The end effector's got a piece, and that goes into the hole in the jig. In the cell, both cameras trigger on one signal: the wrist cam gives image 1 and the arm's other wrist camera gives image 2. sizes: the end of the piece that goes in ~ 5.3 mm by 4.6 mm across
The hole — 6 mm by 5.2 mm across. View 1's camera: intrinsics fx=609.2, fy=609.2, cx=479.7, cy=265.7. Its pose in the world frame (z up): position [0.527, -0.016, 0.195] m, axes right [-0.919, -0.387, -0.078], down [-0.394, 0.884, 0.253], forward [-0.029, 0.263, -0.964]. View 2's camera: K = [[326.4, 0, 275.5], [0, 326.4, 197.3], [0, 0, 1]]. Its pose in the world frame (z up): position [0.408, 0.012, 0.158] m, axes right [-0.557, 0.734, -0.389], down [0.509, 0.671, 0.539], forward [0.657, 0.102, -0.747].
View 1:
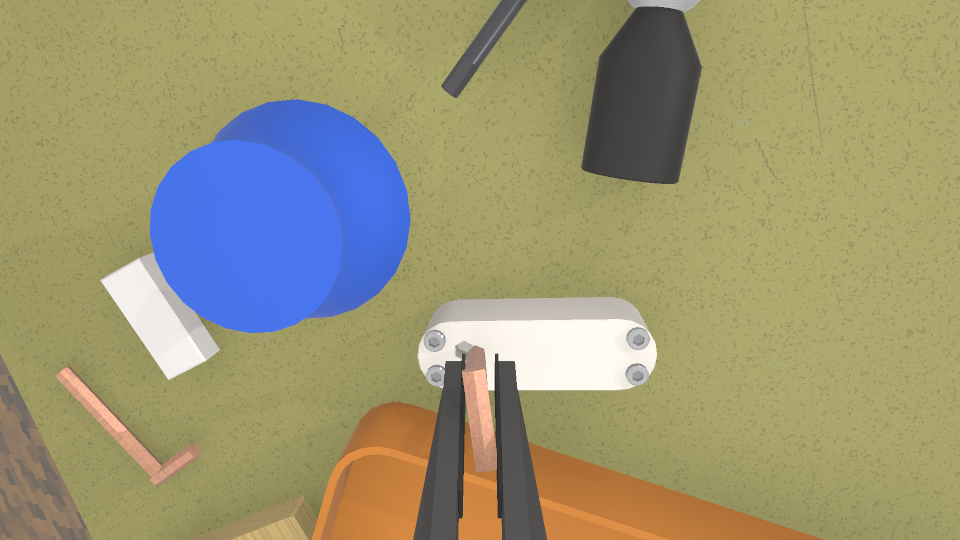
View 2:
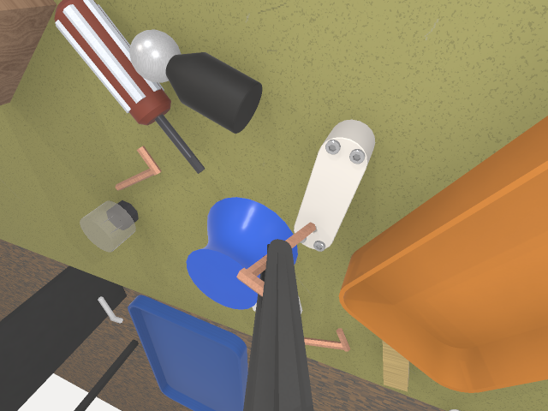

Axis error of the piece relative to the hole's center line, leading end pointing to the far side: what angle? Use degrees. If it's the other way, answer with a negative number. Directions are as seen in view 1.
17
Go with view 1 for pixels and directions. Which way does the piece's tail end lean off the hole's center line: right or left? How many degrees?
1° right
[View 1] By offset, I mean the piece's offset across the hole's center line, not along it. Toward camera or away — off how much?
1.0 mm toward the camera.
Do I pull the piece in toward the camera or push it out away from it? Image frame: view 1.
Push it out away from the camera, 1.0 mm.
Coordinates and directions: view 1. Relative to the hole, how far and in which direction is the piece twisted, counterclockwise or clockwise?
It's twisted 6° counterclockwise.
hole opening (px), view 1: (464, 351)
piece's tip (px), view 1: (476, 354)
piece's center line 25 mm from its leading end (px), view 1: (476, 366)
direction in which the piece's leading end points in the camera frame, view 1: [0.00, 0.03, 1.00]
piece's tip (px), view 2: (312, 226)
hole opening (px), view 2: (311, 228)
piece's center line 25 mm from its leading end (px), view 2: (282, 249)
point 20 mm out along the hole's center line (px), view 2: (298, 255)
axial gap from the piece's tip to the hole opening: 2.3 mm
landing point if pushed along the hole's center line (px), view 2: (313, 223)
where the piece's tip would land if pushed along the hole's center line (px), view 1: (477, 351)
